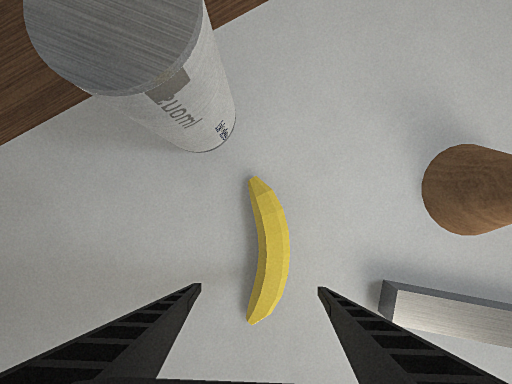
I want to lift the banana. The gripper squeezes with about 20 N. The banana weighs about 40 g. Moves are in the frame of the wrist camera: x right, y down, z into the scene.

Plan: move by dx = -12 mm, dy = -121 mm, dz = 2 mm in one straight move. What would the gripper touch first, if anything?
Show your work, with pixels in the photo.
Path of the gripper's tip: (259, 289) to (239, 89)
Height above the table: 64 mm to 64 mm
After 86 mm, a finger hits the can at (105, 88).
Answer: The can
